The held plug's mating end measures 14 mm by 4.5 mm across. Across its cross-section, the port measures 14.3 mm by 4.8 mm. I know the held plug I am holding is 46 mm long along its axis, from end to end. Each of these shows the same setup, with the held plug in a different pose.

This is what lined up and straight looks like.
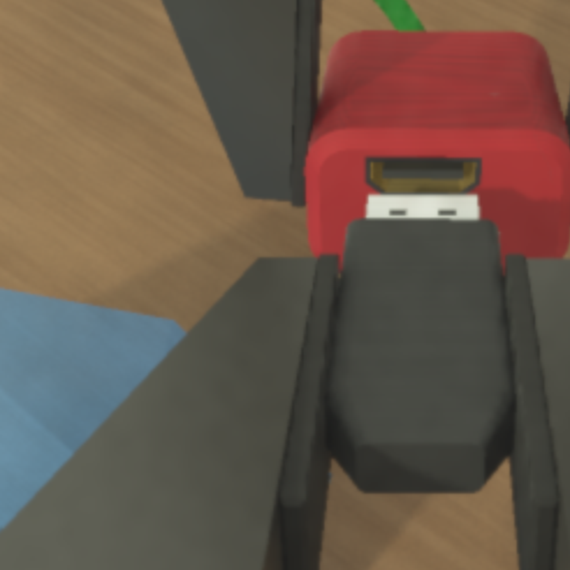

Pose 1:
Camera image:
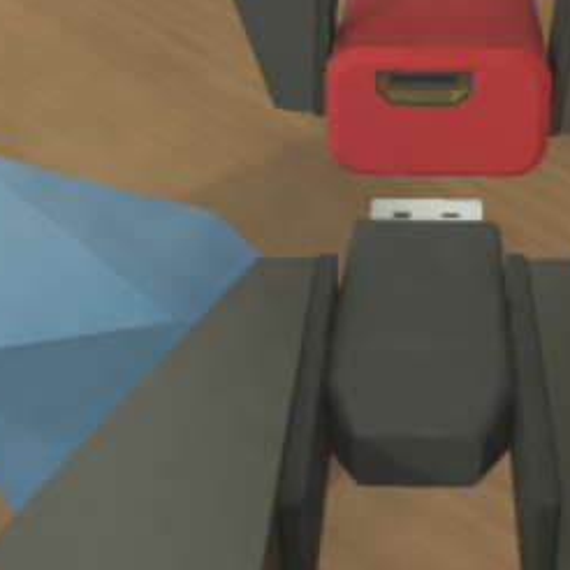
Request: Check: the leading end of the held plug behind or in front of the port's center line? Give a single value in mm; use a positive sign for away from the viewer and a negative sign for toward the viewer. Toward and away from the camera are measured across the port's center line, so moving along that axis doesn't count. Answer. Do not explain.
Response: -0.7
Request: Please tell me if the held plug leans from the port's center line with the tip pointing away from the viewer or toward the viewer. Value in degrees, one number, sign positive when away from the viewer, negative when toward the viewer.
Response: +2
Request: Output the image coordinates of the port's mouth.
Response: [423, 88]

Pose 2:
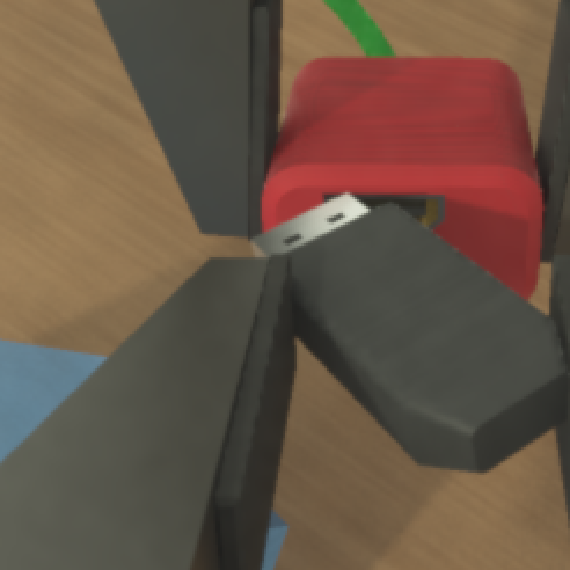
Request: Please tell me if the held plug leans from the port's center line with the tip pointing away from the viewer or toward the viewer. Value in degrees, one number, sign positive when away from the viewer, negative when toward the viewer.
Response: +9
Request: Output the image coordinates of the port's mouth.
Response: [383, 215]
